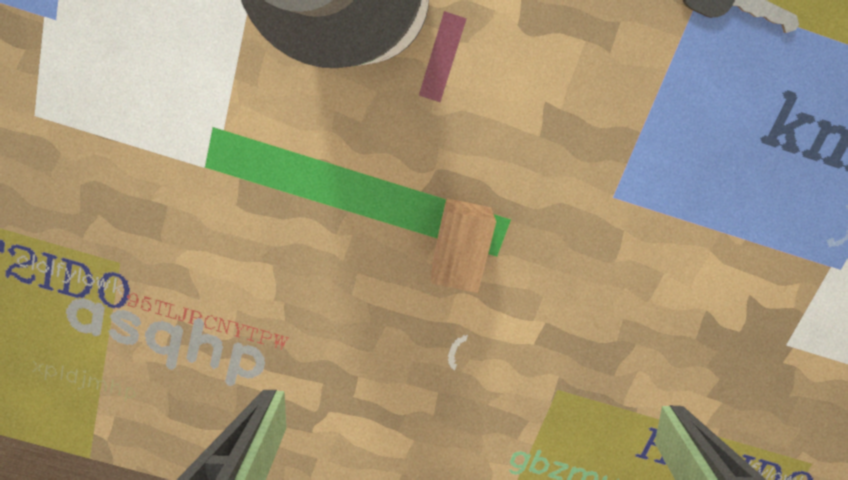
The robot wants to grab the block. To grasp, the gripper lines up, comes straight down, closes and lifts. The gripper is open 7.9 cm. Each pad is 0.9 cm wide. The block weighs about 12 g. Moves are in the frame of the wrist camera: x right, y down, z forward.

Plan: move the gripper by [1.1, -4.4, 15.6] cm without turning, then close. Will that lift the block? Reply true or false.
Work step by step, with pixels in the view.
Open fingertips: [386, 223] and [550, 229]
Their height above the table: 0.7 cm
Way in: clear.
The fingers overlap it by 1.8 cm from their tips.
Width at the pads: 2.3 cm
Once gripped, the pads press on it about 10° from head-on.
Weight: about 12 g
Center of mass: [461, 244], 0.8 cm horizontally from the middle of where it's gripped
The pads can hold that.
Answer: true

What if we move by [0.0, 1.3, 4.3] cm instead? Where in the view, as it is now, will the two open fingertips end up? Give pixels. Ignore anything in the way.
[321, 410] and [597, 421]

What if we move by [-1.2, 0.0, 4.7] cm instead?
[282, 362] and [551, 373]
